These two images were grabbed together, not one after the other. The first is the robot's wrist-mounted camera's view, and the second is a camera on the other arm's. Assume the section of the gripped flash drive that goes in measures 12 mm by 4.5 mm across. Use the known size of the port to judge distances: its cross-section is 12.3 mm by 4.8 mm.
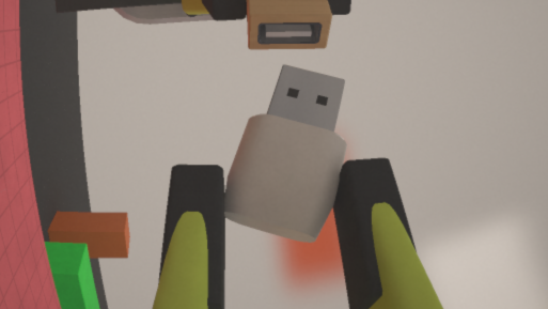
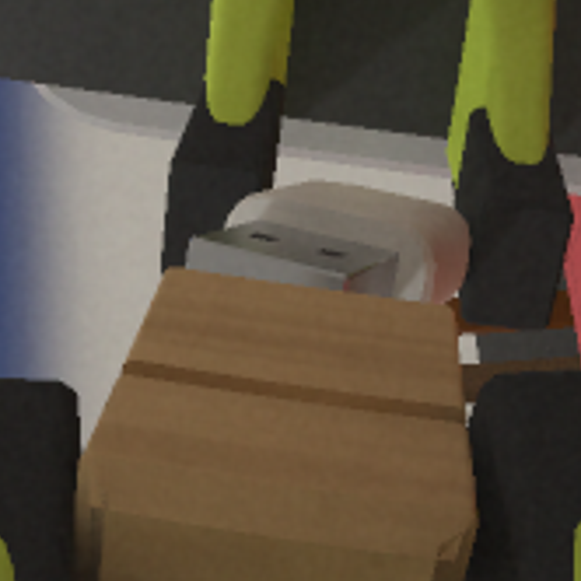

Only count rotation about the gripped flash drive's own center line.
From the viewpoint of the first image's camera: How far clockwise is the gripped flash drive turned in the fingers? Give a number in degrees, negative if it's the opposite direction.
-2

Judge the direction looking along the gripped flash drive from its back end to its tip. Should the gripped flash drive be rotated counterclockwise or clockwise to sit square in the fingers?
clockwise

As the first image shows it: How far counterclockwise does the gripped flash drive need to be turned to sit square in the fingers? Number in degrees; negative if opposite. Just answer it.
-2
